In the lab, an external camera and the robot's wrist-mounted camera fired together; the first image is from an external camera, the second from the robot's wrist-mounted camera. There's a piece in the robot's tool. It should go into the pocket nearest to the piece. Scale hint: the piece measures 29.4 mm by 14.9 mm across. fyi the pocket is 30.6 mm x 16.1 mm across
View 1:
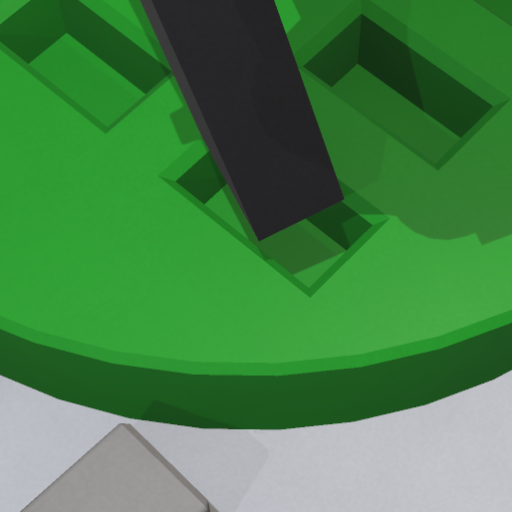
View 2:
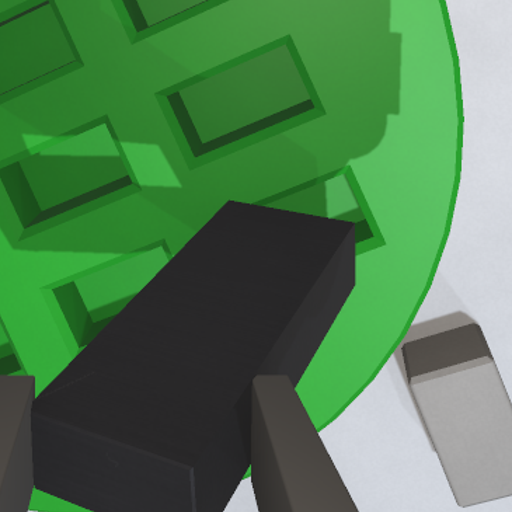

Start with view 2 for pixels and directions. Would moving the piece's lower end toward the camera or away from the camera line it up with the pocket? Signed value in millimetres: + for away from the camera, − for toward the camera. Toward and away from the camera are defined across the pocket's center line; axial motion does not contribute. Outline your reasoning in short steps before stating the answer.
View 2: leading end at (291, 240), pocket at (297, 231)
View 1: leading end at (270, 168), pocket at (273, 196)
Let g be the gap along the axis, d the offset away from view 2's camera, and s the offset to the right in view 2
s ≈ -1.3 mm
In view 2 it looks 2.0 mm out along the axis: 0.32 g + 0.95 d + 0.01 s = 2.0
In view 1 it looks 4.7 mm out along the axis: 0.53 g - 0.26 d - 0.81 s = 4.7
Solving: g = 6.8 mm, d = -0.2 mm
=> +0.2

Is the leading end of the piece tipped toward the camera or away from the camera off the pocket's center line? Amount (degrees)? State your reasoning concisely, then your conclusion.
Leading end at (291, 240)
50 mm back along its center line: (192, 368)
If it were straight, that would be at (282, 339)
The difference has a component of 51.4 px away from the camera
At about 5.49 px/mm, that's 51.4 / 5.49 = 9.4 mm
Its back end leans asin(9.4 / 50) = 11° that way, so its leading end points toward the camera
=> Toward, 11°

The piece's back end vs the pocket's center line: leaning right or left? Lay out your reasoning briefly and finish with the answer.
Leading end at (291, 240)
50 mm back along its center line: (192, 368)
If it were straight, that would be at (282, 339)
The difference has a component of 89.0 px left
At about 5.82 px/mm, that's 89.0 / 5.82 = 15.3 mm
Its back end leans asin(15.3 / 50) = 18° that way, so its leading end points right
=> Left

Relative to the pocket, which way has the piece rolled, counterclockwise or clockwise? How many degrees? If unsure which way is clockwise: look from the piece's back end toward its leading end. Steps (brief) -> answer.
Across its leading end, its midline runs from (230, 228) to (355, 253)
Matched to the pocket, that would run from (237, 253) to (349, 226)
So it's rolled about 25° clockwise
=> Clockwise, 25°

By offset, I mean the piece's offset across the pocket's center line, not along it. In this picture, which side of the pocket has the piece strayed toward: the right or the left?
It has strayed toward the left.
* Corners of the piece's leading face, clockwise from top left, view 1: (202, 138), (280, 100), (345, 200), (259, 243)
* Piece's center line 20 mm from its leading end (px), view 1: (232, 74)
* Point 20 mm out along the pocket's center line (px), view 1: (271, 127)
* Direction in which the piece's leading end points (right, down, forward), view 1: [0.28, 0.60, 0.75]
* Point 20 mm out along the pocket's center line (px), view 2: (295, 262)
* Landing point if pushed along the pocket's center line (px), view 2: (292, 230)
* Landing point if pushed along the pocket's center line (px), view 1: (270, 190)

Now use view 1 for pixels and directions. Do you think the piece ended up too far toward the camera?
No

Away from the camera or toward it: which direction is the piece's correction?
Toward the camera.
